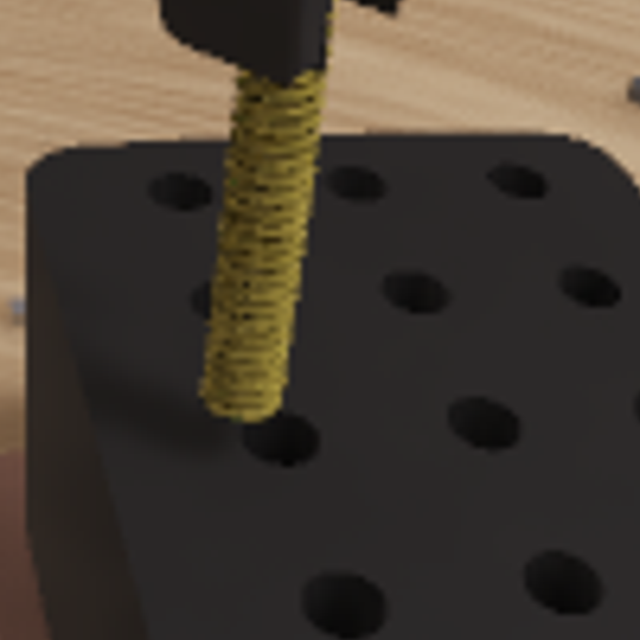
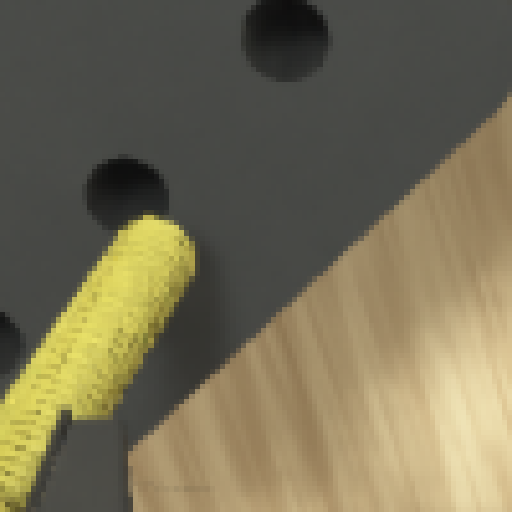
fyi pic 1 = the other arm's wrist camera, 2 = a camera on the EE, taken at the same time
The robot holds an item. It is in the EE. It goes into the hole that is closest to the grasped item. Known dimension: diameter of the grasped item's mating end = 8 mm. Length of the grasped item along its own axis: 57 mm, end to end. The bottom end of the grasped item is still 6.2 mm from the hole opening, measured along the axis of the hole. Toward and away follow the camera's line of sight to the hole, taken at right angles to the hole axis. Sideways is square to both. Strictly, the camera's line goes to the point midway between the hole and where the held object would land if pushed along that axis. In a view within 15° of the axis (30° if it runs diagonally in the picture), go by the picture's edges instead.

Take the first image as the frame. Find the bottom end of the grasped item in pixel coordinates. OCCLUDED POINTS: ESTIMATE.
(241, 398)
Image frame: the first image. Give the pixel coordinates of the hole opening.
(280, 437)
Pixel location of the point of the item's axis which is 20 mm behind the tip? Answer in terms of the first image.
(264, 220)
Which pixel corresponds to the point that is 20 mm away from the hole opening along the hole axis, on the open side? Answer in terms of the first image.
(306, 280)
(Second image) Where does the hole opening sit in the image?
(127, 197)
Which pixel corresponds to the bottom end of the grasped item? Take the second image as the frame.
(157, 254)
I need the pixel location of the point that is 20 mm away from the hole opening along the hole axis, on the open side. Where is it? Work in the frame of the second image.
(79, 283)
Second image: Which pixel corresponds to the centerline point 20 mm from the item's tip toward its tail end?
(91, 356)
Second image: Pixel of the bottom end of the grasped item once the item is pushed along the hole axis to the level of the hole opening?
(169, 228)
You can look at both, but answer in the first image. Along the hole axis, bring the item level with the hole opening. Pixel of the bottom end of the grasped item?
(234, 445)
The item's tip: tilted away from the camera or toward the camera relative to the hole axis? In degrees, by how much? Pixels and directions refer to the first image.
Toward, 6 degrees
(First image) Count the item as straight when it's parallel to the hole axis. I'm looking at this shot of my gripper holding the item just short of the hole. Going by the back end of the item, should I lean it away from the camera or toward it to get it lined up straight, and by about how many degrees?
Toward the camera, 6°
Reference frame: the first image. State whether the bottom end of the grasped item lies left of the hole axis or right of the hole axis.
Left
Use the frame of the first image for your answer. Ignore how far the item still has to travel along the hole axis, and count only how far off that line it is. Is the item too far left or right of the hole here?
left
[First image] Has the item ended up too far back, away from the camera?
No
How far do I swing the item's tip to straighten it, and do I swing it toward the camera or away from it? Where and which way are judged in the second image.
5°, away from the camera
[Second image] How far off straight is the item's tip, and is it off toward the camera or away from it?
5°, toward the camera
